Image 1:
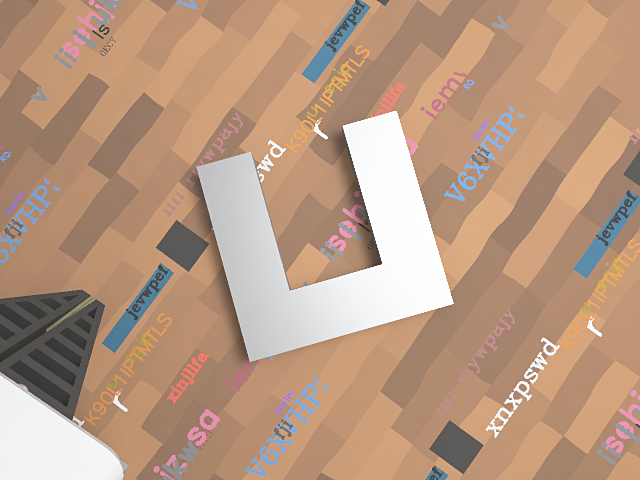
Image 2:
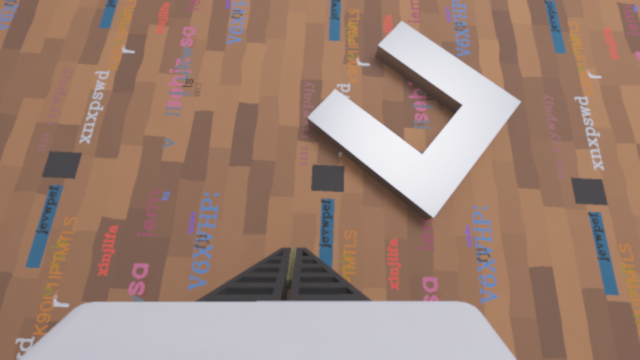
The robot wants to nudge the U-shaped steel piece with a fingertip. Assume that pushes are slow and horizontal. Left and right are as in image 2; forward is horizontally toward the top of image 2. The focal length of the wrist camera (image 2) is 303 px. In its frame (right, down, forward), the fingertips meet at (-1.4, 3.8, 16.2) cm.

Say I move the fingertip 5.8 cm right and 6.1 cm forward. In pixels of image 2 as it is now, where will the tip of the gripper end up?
(394, 147)

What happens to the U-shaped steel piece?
It slides along with almost no turn.
